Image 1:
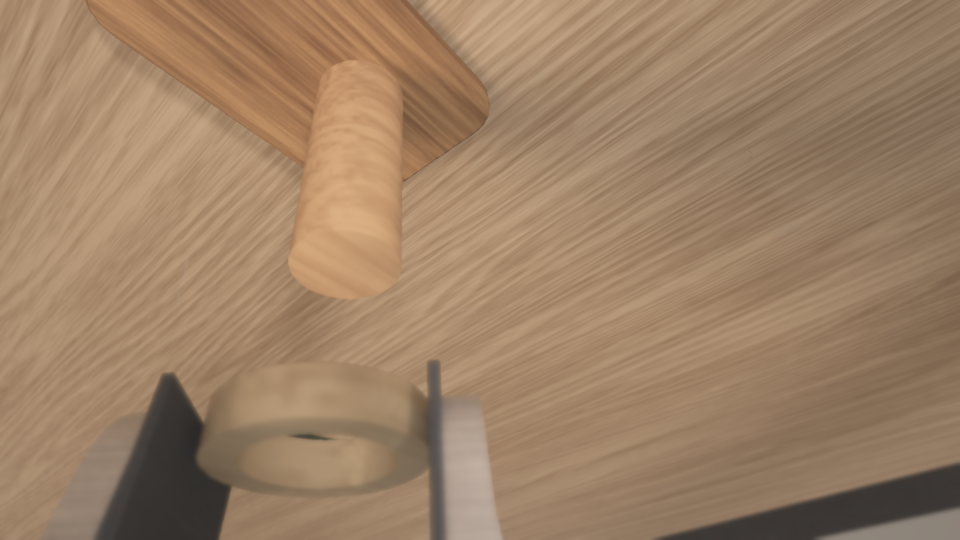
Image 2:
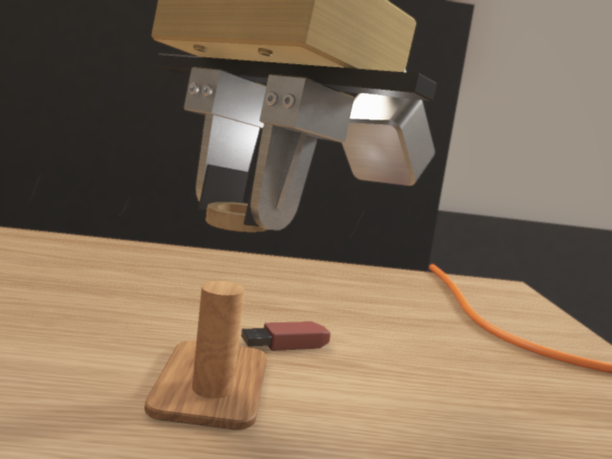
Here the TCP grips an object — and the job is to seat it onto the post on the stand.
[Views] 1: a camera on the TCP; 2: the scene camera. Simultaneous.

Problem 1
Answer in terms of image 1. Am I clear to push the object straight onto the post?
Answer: Not yet. Shift the object 1.0 mm right and 4.4 mm farther from the camera. Then push it straight on.
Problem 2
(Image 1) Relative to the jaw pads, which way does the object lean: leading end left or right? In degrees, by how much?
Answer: 0°
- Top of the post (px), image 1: (345, 267)
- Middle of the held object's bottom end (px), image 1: (324, 412)
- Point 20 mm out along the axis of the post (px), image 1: (335, 388)
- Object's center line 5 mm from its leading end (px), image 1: (320, 454)
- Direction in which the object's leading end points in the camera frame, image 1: [-0.08, -0.79, 0.61]
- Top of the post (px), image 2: (223, 287)
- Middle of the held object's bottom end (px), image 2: (238, 223)
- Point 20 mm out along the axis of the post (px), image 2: (228, 238)
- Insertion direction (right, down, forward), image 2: [-0.13, 0.97, 0.20]
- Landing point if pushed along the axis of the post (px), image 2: (231, 286)
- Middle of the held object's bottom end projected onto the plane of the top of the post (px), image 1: (340, 247)
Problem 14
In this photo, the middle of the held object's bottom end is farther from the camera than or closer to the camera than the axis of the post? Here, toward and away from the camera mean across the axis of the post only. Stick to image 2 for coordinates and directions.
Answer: Farther
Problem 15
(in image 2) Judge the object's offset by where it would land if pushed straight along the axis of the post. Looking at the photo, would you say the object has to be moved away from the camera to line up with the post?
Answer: No
